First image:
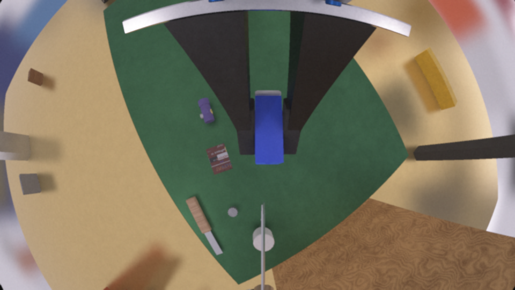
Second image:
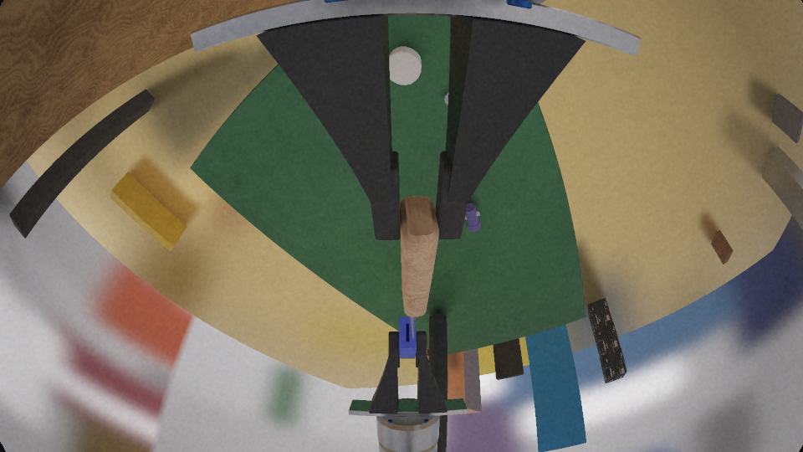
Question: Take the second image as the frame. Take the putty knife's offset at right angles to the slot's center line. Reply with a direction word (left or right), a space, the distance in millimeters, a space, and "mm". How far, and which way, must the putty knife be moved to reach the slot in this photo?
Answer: left 4 mm
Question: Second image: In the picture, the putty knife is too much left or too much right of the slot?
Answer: Too much right
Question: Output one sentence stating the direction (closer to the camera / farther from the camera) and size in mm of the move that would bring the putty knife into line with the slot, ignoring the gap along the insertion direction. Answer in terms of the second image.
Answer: Move it 5 mm farther from the camera.
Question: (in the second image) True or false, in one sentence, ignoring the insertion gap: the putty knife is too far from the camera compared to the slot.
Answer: False, it is not too far from the camera.
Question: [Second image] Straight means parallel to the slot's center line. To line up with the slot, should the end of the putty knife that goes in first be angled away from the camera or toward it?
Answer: toward
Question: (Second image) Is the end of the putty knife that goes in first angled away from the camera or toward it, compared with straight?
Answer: away
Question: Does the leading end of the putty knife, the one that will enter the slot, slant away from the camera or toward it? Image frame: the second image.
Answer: away
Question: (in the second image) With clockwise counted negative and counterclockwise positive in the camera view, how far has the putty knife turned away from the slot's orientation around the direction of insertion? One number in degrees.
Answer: +5°
